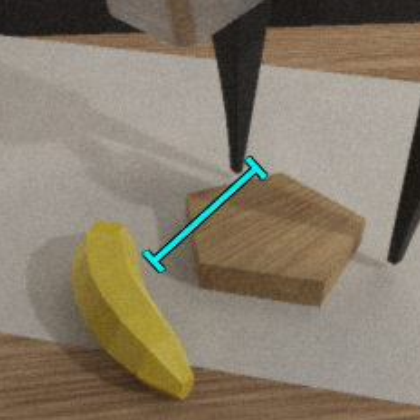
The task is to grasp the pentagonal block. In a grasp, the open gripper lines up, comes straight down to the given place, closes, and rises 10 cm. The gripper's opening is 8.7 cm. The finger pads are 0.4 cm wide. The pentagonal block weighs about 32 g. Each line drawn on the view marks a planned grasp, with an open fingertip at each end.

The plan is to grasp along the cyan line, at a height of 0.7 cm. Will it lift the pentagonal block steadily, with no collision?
No
